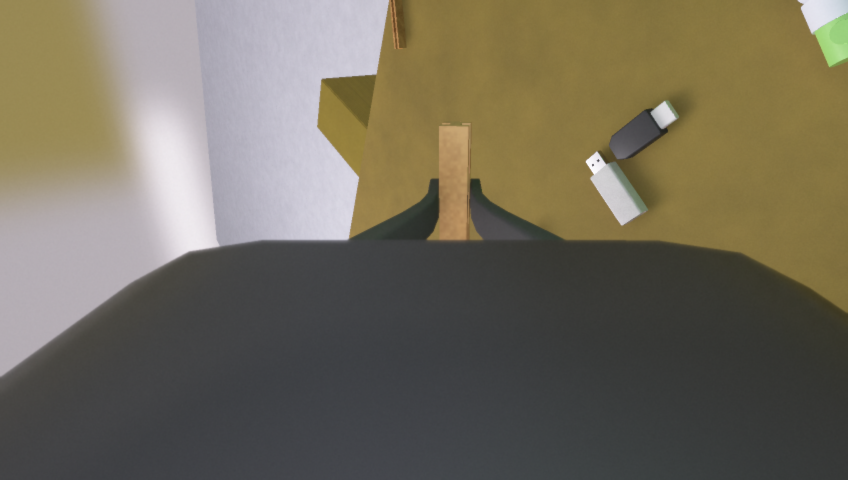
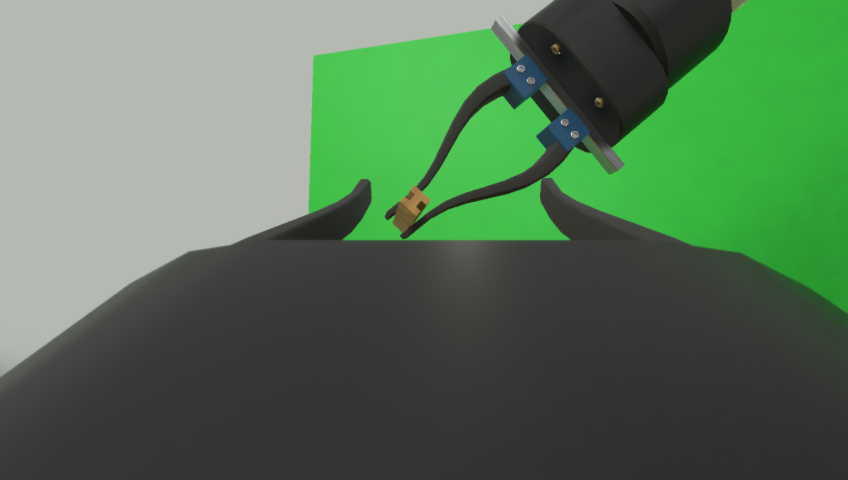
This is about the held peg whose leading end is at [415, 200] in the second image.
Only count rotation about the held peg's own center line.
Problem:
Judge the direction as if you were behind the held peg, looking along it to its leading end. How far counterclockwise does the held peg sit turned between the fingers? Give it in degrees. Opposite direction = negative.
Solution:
-8
